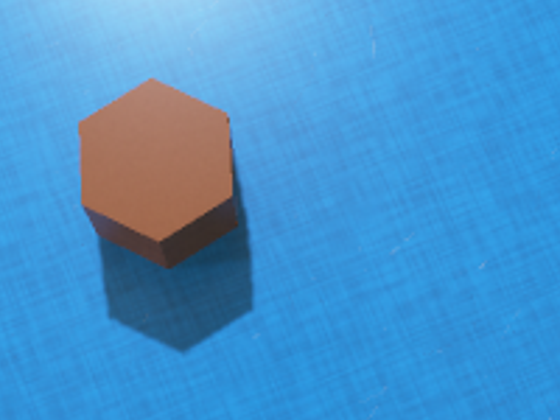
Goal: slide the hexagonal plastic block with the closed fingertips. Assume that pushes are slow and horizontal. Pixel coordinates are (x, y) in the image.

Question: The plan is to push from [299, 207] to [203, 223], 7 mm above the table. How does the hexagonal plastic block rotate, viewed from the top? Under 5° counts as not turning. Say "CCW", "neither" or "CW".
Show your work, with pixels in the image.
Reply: In the image, it goes mostly left.
The center of mass is at [160, 176]. Projected to the push's height, it's at [163, 183].
The push's line passes below the center of mass.
Pushing left, below the center of mass, turns it clockwise.
Answer: CW
